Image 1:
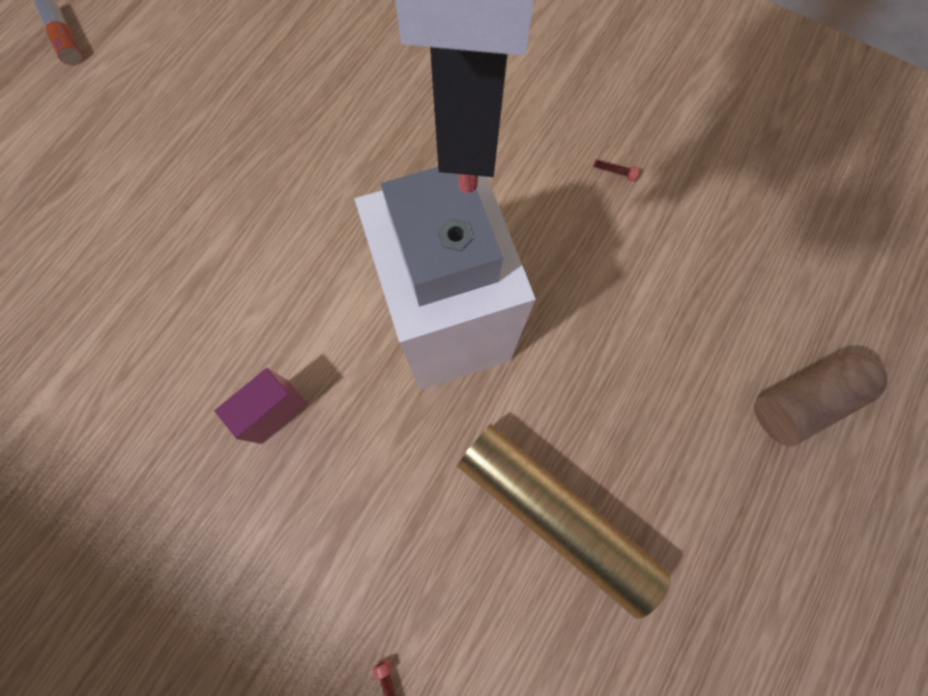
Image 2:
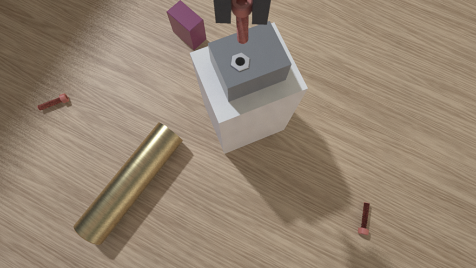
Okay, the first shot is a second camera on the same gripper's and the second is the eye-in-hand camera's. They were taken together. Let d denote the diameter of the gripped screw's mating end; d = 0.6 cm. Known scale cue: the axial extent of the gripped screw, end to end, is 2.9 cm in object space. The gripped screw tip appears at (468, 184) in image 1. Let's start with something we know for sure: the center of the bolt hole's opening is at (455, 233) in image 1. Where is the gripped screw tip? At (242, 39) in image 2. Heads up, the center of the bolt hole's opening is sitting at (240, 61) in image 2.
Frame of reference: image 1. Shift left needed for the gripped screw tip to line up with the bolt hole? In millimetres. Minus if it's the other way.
4
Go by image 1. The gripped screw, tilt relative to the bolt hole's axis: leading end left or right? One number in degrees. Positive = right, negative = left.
0
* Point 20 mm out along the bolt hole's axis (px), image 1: (455, 204)
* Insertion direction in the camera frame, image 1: [-0.01, 0.26, 0.97]
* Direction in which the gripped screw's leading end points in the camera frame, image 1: [-0.01, 0.22, 0.98]
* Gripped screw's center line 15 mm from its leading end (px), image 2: (242, 21)
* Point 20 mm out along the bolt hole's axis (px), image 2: (240, 43)
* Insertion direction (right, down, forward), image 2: [-0.01, 0.26, 0.97]
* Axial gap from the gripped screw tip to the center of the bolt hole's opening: 31 mm
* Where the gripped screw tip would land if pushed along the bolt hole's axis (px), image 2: (241, 67)
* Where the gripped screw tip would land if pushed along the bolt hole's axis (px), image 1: (466, 232)
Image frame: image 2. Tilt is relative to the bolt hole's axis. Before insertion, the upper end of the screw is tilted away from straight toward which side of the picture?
Left
